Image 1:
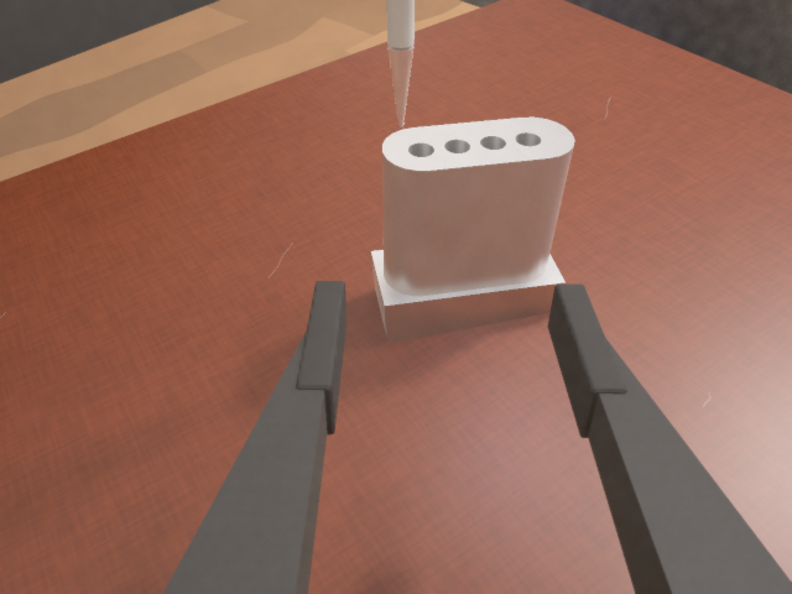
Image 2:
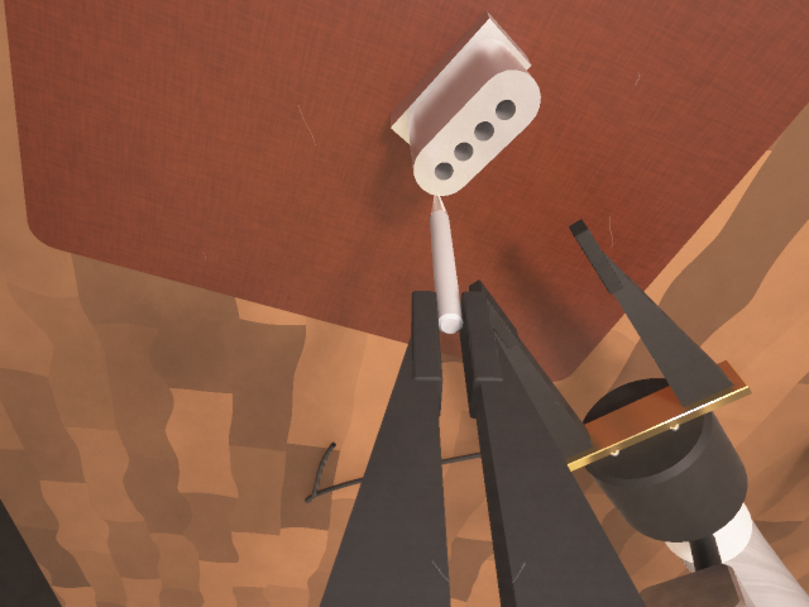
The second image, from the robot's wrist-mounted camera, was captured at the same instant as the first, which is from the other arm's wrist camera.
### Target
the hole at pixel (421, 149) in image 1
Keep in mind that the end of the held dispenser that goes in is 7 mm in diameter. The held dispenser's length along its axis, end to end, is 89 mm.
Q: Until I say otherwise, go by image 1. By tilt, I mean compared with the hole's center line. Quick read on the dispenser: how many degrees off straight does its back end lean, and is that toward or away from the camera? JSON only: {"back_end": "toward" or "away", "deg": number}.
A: {"back_end": "away", "deg": 4}
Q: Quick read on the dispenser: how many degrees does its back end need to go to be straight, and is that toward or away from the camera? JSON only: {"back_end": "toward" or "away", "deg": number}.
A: {"back_end": "toward", "deg": 4}
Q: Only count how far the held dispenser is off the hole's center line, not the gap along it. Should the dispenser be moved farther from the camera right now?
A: Yes
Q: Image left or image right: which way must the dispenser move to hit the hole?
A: Image right
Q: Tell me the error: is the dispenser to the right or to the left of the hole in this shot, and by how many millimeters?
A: To the left, 6.1 millimeters
